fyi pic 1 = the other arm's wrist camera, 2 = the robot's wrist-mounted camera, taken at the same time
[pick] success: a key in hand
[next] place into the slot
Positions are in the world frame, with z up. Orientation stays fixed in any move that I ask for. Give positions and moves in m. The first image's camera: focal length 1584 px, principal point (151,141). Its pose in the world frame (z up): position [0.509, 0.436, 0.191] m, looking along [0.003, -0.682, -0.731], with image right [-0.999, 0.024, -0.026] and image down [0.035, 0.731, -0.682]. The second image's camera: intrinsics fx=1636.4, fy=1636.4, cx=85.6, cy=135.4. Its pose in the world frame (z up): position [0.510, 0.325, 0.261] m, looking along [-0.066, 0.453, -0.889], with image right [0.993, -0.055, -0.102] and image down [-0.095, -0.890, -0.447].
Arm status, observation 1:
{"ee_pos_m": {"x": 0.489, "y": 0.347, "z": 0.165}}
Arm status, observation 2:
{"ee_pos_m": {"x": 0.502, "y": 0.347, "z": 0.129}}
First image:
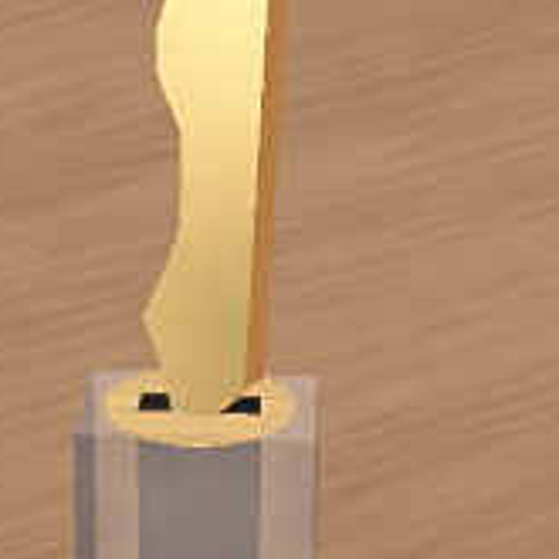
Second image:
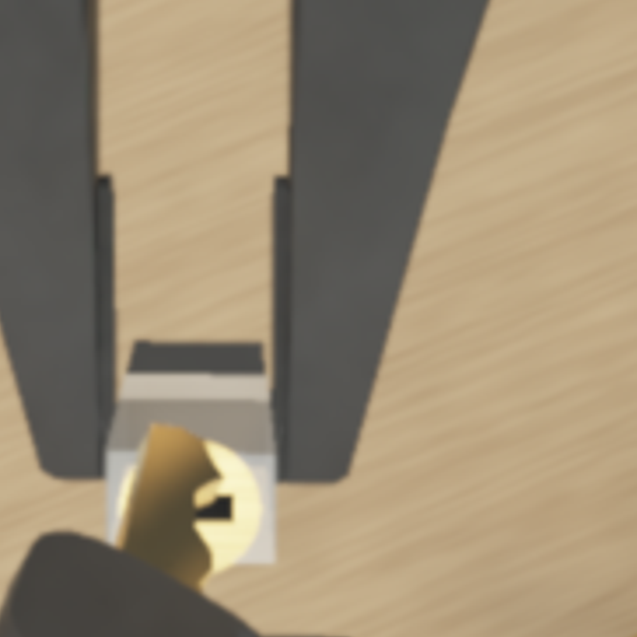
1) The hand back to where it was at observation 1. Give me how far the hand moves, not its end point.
{"x": -0.013, "y": 0.000, "z": 0.036}
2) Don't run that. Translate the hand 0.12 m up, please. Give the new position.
{"x": 0.502, "y": 0.347, "z": 0.249}
